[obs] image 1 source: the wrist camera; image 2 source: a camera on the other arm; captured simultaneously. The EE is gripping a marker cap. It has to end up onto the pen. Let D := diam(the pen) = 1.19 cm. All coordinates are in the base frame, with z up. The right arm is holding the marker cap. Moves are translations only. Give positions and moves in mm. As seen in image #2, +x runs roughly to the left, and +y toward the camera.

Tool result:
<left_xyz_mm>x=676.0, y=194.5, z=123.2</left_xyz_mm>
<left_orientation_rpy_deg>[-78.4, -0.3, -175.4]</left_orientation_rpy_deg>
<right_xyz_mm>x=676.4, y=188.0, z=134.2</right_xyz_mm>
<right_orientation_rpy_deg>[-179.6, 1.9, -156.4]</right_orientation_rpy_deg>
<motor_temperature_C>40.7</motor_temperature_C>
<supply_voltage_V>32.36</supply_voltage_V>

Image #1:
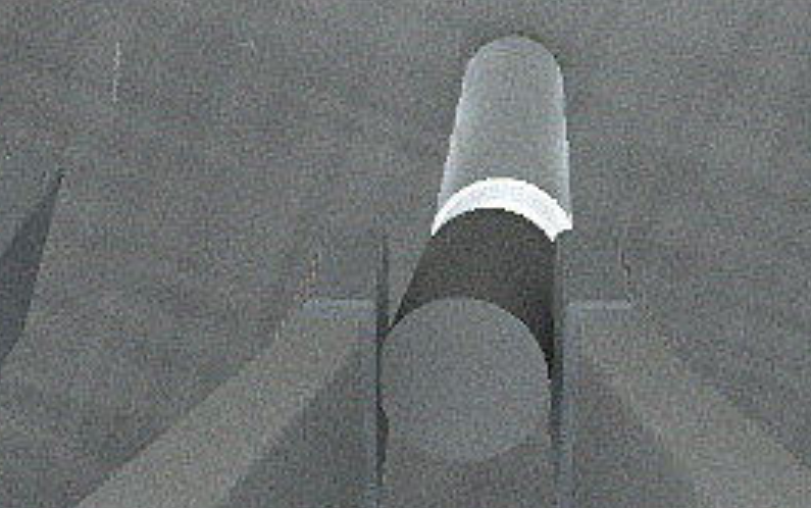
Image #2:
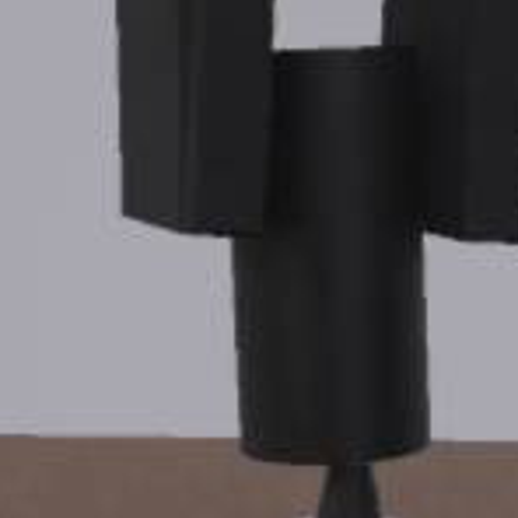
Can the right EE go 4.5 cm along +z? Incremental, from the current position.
x=0.0, y=0.0, z=45.0
